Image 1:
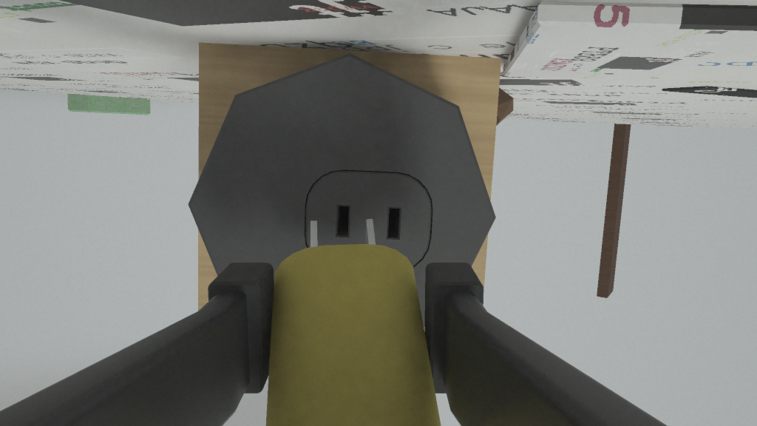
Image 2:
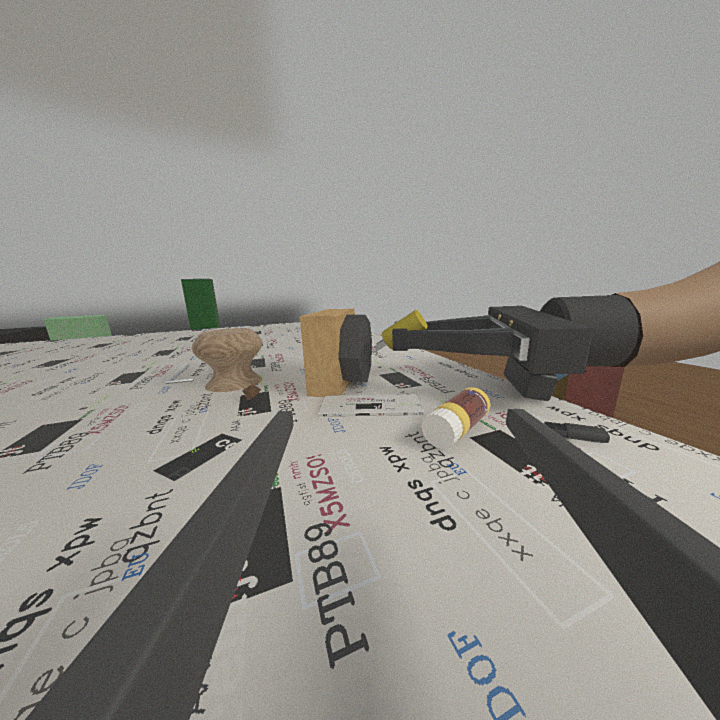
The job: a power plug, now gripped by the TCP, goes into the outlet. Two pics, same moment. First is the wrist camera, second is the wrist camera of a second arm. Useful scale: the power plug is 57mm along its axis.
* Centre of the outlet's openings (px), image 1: (368, 222)
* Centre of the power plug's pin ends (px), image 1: (341, 228)
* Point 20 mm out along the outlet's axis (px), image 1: (369, 237)
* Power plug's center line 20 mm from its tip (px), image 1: (345, 295)
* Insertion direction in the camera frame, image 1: [-0.03, -0.15, 0.99]
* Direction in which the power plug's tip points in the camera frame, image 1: [-0.09, -0.67, 0.74]
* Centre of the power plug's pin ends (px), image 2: (376, 347)
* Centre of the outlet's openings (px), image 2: (365, 348)
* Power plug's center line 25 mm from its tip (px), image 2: (395, 335)
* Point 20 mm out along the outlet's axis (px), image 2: (384, 348)
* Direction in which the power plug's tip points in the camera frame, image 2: [-0.78, 0.49, 0.40]
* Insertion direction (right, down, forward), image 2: [-0.98, -0.02, 0.20]
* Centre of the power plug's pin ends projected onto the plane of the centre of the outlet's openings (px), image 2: (366, 347)
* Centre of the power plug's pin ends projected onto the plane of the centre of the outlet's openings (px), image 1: (342, 221)
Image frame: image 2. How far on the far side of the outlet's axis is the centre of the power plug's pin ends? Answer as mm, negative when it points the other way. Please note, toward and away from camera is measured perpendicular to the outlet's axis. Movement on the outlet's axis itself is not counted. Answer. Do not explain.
+6
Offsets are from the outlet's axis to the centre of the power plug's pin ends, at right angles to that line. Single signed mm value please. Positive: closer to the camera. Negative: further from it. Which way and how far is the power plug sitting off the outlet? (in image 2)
-6
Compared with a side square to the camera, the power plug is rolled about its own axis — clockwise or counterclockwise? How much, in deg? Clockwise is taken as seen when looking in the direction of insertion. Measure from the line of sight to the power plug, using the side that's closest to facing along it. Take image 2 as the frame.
Can't tell exactly from this view: probably between 23 degrees clockwise and 14 degrees counterclockwise. I'd look again from closer, or from another side.
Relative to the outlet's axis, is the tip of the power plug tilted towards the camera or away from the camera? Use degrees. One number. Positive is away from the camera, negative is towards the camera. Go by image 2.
+14
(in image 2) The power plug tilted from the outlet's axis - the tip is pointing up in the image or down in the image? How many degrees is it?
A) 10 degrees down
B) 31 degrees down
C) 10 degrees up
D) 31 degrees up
B
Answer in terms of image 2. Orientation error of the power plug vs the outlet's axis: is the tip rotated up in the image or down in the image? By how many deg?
31 degrees down
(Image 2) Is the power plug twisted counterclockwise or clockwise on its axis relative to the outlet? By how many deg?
3 degrees counterclockwise
